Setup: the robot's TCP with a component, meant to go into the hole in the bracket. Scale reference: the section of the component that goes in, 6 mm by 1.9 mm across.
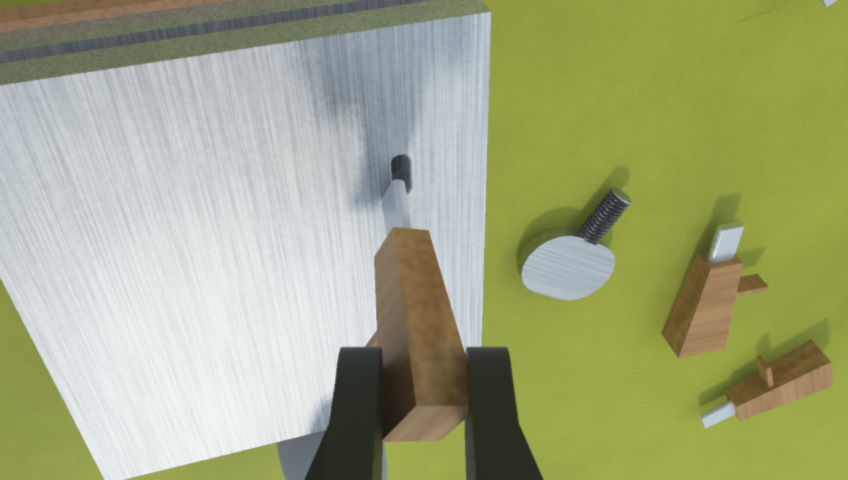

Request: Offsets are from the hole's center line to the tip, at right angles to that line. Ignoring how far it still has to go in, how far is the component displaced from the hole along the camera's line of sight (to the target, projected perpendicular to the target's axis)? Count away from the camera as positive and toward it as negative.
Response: +1 mm

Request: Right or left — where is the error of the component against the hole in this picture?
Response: Left

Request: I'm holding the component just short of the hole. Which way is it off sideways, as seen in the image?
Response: Left.

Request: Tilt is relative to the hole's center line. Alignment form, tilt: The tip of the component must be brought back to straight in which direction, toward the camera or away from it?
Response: The tip must be brought back 15° away from the camera.

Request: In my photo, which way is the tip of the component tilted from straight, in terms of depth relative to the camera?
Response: Toward the camera

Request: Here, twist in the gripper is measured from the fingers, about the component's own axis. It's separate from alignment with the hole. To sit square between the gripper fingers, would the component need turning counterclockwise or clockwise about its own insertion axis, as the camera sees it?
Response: Counterclockwise

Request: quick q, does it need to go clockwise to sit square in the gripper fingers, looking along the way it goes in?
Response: no

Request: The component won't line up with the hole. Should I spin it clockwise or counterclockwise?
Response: Spin it 20° counterclockwise.

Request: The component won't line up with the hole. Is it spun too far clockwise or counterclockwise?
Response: It's spun 20° too far clockwise.

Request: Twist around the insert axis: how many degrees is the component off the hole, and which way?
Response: 20°, clockwise

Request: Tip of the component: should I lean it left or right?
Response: Left.
